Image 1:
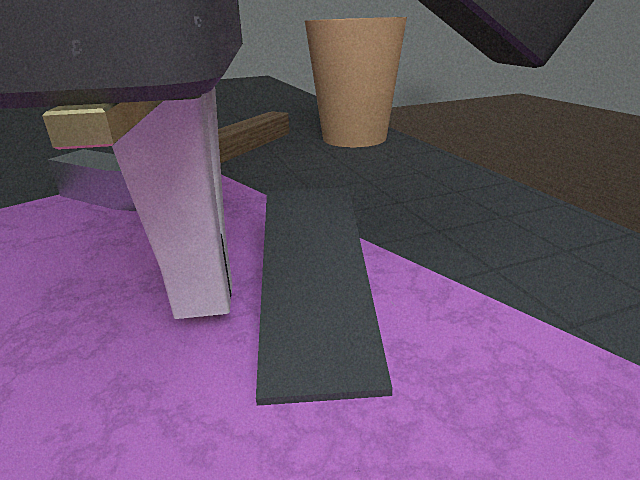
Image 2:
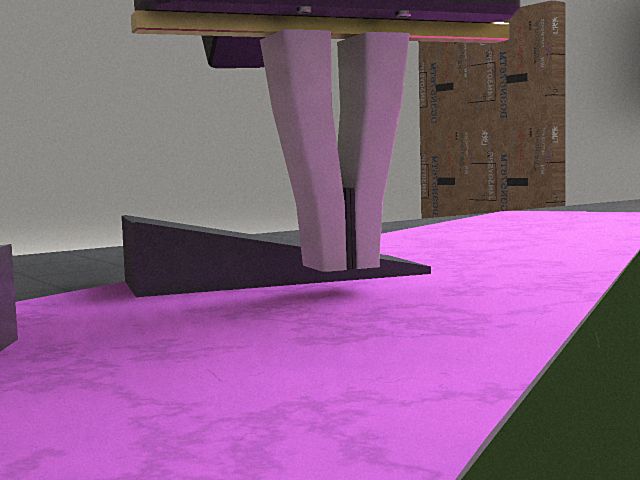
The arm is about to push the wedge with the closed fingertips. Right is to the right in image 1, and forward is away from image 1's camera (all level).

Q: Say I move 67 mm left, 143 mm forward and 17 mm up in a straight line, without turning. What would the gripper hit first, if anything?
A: The hammer
